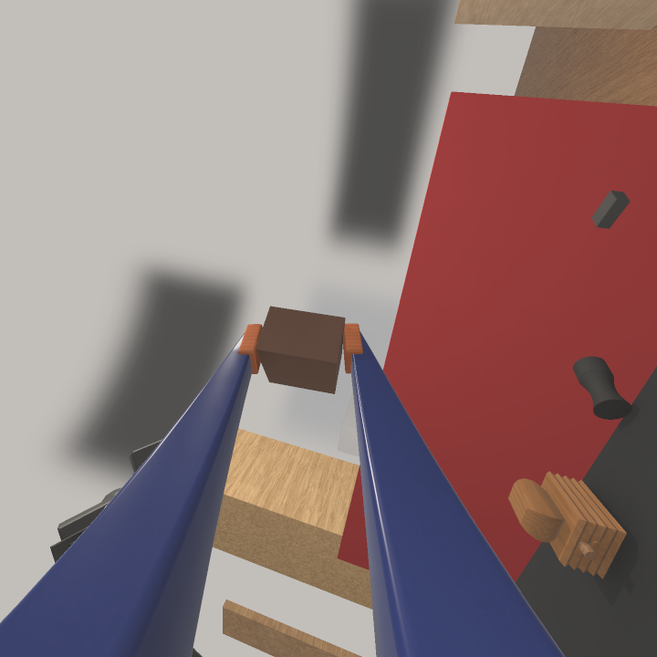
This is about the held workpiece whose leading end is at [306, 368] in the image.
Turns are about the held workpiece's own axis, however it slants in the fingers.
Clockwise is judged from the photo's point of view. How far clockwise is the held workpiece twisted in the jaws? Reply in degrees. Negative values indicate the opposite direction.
11
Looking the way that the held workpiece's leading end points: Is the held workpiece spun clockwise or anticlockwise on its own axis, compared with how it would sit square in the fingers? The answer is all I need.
clockwise
